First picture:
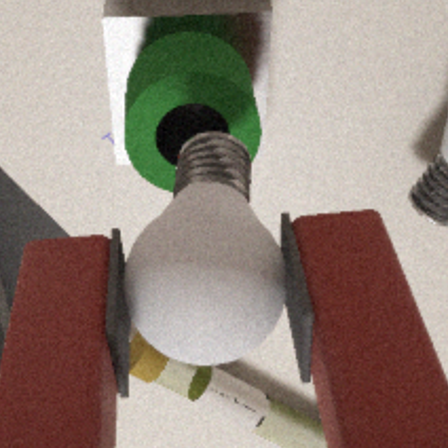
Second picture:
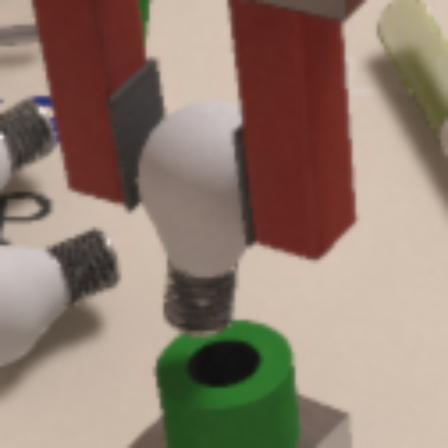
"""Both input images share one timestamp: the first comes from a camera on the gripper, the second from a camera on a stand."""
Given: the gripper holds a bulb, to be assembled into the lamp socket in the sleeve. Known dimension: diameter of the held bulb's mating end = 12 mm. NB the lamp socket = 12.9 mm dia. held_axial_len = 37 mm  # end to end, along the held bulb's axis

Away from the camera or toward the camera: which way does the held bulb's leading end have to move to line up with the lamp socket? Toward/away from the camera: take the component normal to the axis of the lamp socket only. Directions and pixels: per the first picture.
Away
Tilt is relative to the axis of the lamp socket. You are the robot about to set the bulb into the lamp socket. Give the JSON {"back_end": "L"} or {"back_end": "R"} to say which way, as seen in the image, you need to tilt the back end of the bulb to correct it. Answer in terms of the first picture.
{"back_end": "R"}
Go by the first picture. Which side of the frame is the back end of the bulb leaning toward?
Left
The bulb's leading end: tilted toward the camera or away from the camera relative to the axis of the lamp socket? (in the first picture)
Toward
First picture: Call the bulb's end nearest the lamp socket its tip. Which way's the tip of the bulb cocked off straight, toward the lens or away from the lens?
Toward
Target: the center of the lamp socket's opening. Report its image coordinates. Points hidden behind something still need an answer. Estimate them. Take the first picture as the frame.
(192, 137)
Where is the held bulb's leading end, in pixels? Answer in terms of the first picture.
(214, 159)
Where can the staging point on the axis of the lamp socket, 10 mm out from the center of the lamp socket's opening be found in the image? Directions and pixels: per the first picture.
(195, 169)
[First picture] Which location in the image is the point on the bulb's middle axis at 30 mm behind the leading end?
(203, 306)
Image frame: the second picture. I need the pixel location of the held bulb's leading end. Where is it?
(198, 317)
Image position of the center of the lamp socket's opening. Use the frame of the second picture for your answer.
(223, 363)
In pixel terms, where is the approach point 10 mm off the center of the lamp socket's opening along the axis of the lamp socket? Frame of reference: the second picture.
(217, 315)
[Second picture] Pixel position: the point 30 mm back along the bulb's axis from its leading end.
(211, 153)
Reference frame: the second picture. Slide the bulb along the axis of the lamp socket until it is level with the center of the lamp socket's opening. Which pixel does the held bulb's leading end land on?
(204, 362)
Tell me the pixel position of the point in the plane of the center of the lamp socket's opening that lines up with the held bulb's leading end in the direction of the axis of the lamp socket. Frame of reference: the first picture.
(210, 129)
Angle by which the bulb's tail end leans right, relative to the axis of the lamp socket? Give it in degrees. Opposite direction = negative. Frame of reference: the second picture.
11
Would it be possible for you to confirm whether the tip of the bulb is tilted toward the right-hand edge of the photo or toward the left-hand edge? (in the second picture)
It is tilted toward the left-hand edge.
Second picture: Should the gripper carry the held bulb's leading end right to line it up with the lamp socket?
Yes
